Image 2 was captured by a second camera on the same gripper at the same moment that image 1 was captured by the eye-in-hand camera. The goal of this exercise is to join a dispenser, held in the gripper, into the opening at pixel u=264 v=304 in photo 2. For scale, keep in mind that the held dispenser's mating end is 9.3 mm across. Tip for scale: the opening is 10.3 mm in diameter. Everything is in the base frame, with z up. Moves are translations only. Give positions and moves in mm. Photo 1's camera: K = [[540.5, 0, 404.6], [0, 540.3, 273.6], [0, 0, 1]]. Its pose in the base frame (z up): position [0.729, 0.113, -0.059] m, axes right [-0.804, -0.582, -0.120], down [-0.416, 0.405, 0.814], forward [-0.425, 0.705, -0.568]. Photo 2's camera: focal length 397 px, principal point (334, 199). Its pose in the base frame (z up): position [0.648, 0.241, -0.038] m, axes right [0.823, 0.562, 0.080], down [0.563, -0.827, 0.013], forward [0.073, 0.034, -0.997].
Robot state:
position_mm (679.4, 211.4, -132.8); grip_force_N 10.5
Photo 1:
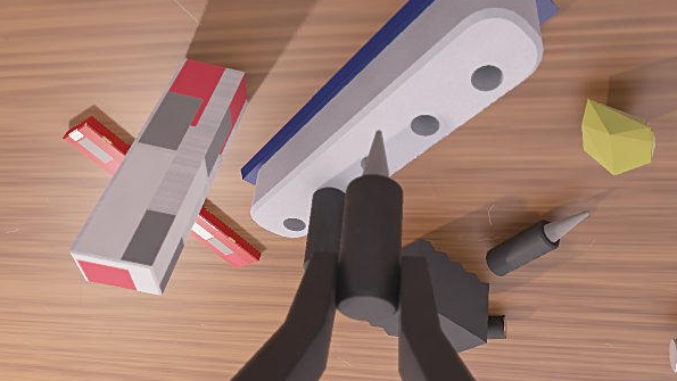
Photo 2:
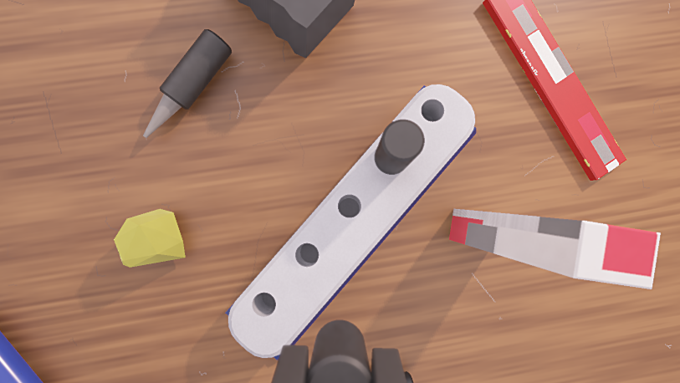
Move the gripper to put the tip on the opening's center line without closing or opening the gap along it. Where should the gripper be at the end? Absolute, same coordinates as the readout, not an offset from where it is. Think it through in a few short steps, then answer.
Now at (679.4, 211.4, -132.8)
Move by (-28.5, -16.2, -3.6)
x: 679.4 - 28.5 = 650.9
y: 211.4 - 16.2 = 195.2
z: -132.8 - 3.6 = -136.4
Final answer: (650.9, 195.2, -136.4)
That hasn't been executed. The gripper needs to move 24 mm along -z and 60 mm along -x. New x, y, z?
(619.4, 211.4, -156.8)
